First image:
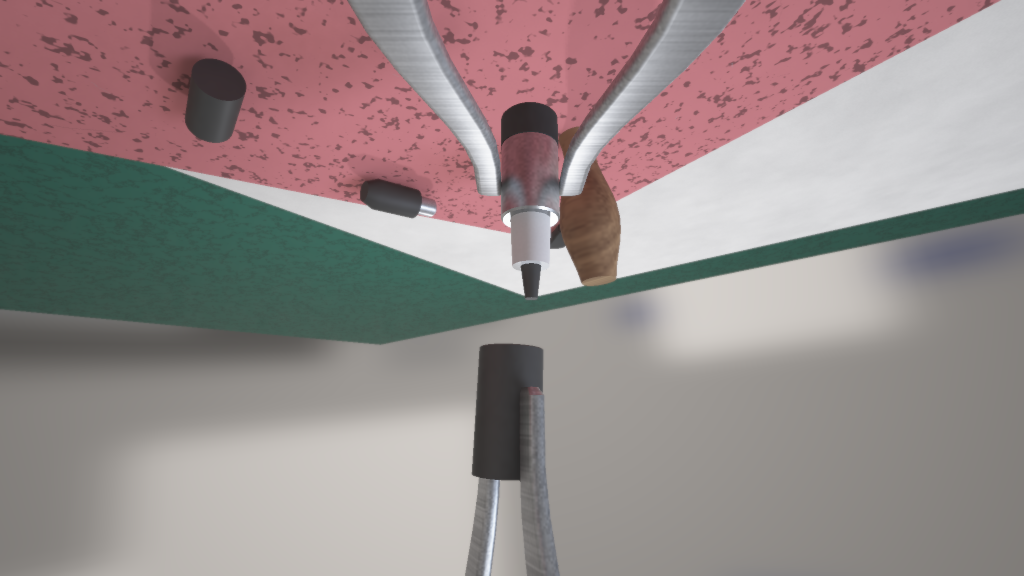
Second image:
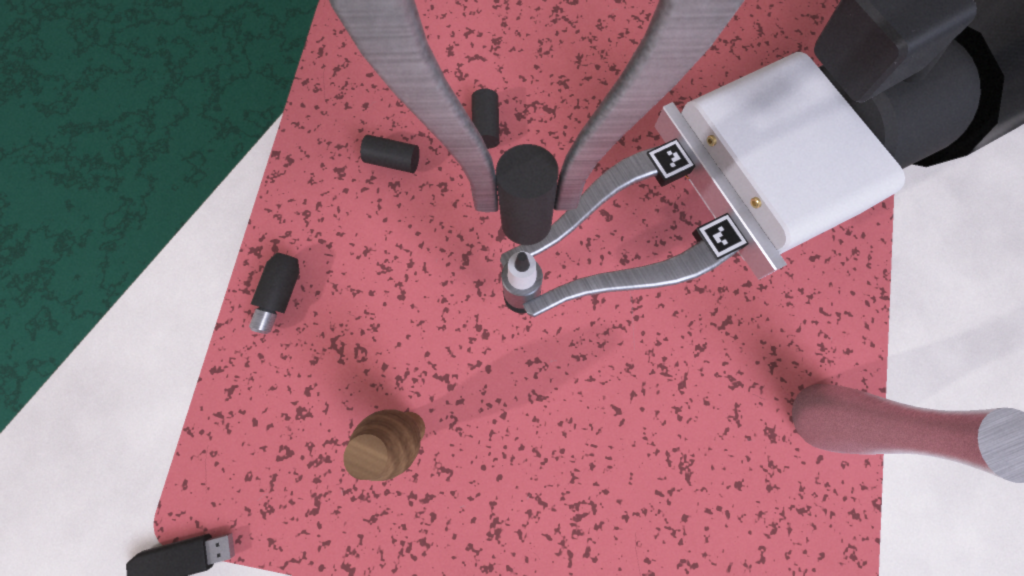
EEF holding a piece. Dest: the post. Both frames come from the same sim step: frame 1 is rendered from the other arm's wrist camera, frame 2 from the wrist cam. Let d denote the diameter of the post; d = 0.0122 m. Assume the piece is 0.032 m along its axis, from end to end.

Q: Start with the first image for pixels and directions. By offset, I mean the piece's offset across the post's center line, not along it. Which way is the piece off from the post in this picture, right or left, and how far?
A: Left, 5.5 mm
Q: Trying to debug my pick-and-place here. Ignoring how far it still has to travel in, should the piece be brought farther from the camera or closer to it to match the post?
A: Farther
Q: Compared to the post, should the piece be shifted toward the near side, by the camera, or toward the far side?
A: Toward the far side, 4.6 mm.
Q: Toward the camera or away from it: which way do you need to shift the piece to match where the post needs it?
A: Away
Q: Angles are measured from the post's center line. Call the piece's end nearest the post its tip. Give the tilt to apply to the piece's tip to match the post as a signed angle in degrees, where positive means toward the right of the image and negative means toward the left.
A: -2°
